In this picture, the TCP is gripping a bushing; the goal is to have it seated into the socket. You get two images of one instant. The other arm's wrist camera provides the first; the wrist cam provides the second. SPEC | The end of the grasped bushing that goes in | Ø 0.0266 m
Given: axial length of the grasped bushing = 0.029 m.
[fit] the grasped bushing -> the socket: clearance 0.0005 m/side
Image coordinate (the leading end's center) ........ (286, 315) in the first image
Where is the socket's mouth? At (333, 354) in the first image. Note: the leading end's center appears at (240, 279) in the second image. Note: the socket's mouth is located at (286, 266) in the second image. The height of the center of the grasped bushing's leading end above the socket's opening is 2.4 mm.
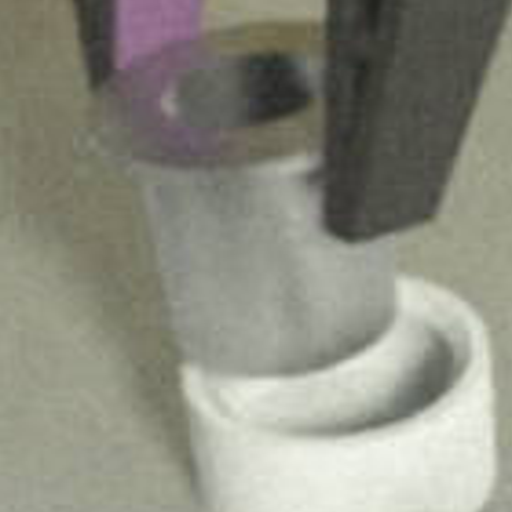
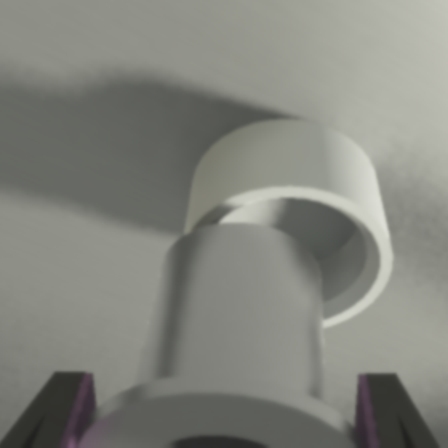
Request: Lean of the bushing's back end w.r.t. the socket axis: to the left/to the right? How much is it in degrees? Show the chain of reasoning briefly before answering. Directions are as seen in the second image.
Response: Leading end at (240, 279)
20 mm back along its center line: (229, 399)
If it were straight, that would be at (234, 399)
The difference has a component of 5.7 px to the left
At about 7.3 px/mm, that's 5.7 / 7.3 = 0.8 mm
Its back end leans asin(0.8 / 20) = 2° that way, so its leading end points to the right
=> 2 degrees left
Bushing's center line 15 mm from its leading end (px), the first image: (267, 204)
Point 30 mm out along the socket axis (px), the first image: (307, 124)
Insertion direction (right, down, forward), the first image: [0.12, 0.80, 0.58]
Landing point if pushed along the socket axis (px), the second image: (241, 268)
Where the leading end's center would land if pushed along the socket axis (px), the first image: (288, 331)
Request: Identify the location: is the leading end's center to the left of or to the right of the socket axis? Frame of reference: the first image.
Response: Left
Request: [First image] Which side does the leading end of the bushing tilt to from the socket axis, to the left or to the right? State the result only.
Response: Right
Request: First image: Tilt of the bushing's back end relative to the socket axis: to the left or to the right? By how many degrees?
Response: 2 degrees left
